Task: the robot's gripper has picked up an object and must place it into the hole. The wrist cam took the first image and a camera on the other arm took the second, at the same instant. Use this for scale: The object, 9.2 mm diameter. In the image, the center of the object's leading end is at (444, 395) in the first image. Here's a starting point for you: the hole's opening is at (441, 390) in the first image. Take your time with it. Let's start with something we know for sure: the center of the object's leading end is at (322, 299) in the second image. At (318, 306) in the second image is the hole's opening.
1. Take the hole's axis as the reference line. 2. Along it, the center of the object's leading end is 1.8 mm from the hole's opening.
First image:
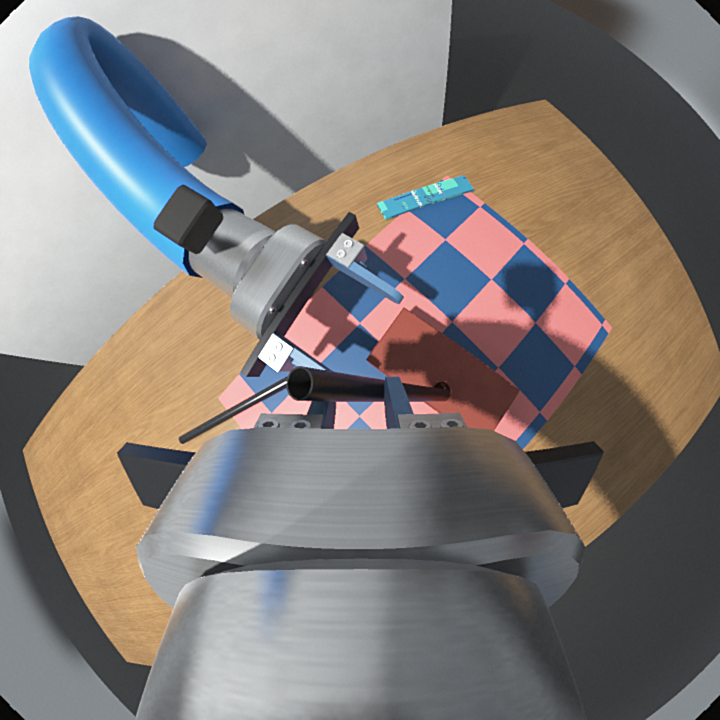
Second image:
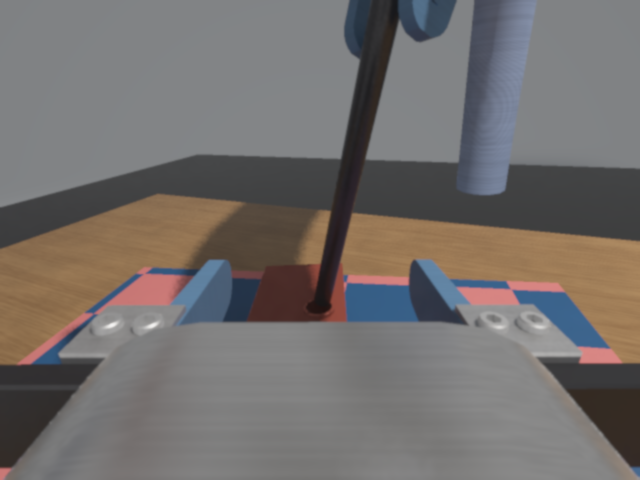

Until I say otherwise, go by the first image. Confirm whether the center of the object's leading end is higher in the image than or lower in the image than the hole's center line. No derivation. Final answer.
Lower
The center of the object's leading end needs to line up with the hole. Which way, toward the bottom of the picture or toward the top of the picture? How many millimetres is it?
Up, 3.6 mm
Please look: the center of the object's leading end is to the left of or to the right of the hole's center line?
Right
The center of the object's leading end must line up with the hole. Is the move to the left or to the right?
Left
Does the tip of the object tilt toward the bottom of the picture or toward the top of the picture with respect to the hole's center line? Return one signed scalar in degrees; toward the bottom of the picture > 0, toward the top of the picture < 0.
+1
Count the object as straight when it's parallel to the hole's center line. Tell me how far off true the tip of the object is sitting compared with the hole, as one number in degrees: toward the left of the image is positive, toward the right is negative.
-21°
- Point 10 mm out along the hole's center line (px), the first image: (443, 390)
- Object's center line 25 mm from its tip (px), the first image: (436, 394)
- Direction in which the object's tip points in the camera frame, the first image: [0.48, 0.12, 0.87]
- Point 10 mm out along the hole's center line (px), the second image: (317, 290)
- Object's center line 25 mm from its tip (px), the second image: (329, 267)
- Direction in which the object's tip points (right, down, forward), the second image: [-0.13, 0.74, 0.66]
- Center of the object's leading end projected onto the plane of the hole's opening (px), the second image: (322, 302)
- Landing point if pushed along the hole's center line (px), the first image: (443, 395)
